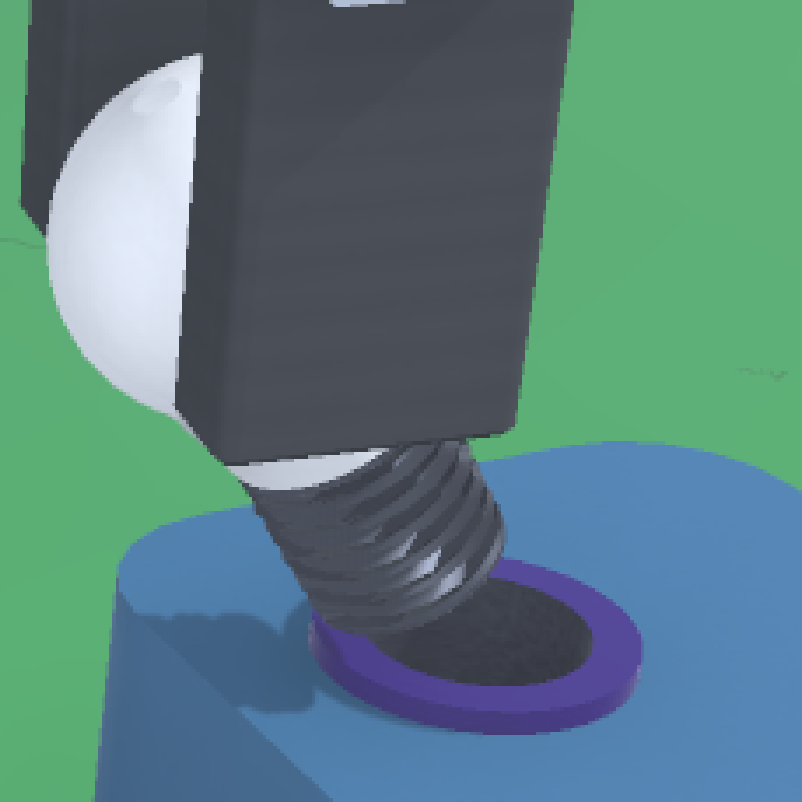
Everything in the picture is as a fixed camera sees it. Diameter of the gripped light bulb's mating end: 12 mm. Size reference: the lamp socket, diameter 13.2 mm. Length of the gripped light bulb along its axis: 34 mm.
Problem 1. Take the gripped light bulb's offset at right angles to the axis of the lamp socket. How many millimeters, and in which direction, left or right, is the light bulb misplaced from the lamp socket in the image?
4.2 mm, left
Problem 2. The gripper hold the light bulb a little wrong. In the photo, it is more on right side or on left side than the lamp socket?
Left side
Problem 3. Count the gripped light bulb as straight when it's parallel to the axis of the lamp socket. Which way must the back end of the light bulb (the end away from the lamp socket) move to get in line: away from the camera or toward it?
Away from the camera
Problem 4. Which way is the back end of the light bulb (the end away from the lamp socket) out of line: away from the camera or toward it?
Toward it
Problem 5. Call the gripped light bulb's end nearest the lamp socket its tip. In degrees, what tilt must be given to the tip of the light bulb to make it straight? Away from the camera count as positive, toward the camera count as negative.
-16°
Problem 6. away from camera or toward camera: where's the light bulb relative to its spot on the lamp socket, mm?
toward camera, 2.7 mm
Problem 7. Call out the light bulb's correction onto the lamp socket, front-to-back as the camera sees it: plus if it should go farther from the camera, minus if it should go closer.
+2.7 mm
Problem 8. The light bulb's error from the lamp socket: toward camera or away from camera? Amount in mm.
Toward camera, 2.7 mm.
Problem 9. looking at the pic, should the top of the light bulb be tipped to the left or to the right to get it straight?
right
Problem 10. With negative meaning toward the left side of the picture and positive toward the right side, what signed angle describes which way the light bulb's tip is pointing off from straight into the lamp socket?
+28°
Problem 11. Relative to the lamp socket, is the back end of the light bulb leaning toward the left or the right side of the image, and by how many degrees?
Toward the left side, 28 degrees
